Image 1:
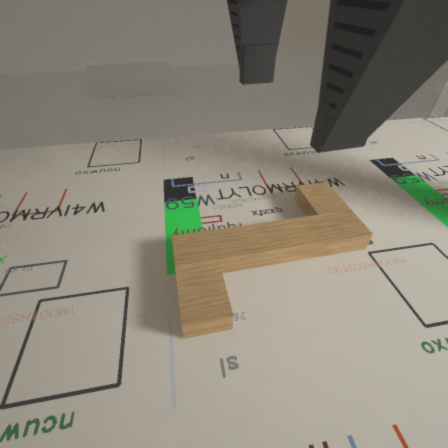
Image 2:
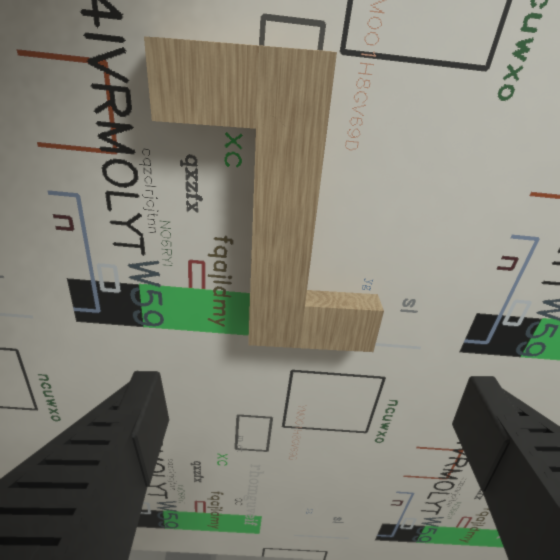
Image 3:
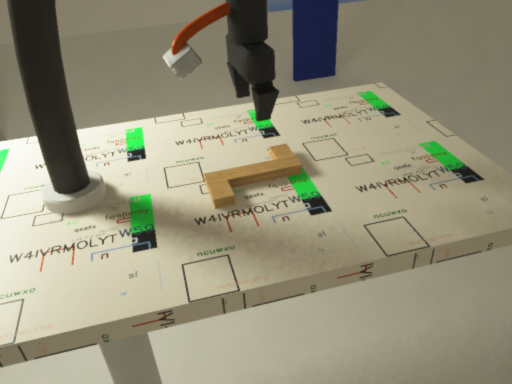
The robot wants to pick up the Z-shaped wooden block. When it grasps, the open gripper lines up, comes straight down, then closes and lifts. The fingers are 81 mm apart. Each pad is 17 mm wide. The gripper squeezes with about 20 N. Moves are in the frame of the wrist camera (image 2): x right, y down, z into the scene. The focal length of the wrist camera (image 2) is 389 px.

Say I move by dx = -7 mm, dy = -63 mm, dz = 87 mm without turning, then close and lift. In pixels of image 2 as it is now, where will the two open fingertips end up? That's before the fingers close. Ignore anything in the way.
(203, 218) and (365, 221)

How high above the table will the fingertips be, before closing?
6 mm

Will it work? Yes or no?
Yes

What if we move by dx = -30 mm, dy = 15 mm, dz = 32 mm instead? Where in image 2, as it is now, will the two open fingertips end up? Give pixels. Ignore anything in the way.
(108, 411) and (334, 414)

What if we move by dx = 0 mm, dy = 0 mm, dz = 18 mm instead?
(182, 379) and (433, 383)
